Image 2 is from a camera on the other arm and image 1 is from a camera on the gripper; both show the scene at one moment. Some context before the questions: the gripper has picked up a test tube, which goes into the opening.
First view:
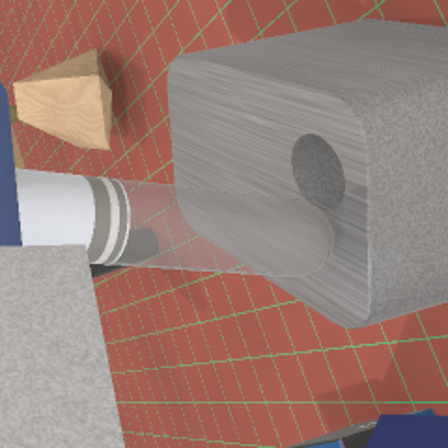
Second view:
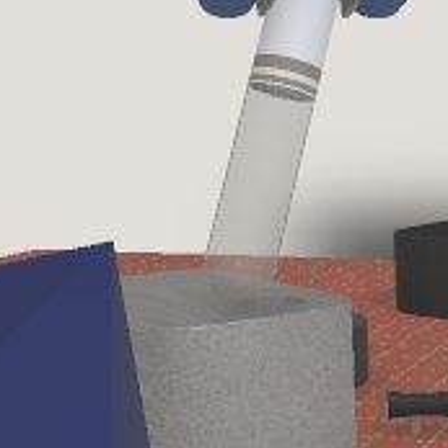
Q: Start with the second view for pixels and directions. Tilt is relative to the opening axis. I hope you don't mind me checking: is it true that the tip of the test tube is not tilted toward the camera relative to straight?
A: No

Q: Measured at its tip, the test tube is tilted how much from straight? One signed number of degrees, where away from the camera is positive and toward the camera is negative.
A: -10°

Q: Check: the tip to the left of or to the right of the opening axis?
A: left

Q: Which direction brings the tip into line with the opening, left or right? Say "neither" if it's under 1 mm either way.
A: right

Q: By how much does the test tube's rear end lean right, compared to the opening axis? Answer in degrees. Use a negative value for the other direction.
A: 16

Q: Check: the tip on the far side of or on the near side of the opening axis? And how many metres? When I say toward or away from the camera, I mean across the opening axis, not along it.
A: 0.0099 m to the near side

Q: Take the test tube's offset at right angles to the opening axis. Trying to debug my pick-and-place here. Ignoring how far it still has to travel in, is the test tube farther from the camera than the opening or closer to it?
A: Closer

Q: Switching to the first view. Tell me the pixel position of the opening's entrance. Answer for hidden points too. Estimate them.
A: [317, 172]

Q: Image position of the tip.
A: [322, 239]

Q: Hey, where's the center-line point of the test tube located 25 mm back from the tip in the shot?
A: [212, 230]

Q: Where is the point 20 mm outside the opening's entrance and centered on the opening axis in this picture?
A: [228, 194]

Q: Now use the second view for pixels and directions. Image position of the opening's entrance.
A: [269, 302]

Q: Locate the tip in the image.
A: [231, 300]

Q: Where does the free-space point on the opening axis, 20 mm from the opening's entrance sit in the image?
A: [266, 212]

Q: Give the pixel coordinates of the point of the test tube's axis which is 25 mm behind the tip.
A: [258, 186]

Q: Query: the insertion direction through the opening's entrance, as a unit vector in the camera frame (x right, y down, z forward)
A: [0.03, 1.00, -0.05]

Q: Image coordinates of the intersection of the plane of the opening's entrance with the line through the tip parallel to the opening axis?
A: [231, 312]

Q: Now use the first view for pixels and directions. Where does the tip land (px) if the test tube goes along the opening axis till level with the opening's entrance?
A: [333, 236]
